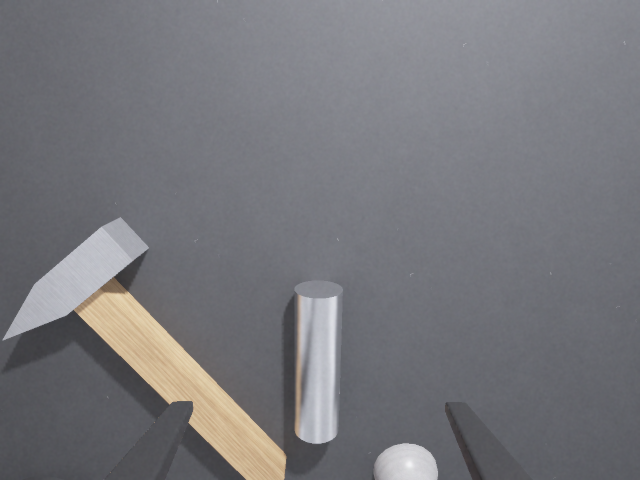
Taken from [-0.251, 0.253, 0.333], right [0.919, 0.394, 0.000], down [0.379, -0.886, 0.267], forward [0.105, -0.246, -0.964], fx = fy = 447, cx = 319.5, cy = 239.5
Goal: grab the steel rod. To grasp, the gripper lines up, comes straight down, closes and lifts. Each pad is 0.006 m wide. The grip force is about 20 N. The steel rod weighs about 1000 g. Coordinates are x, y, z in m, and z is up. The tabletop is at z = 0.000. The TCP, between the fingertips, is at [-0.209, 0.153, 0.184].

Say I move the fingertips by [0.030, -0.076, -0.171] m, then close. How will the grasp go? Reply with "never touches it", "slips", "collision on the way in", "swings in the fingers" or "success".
success

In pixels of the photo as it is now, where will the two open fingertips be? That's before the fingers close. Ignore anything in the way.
[256, 360] and [377, 361]

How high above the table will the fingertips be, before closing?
0.013 m
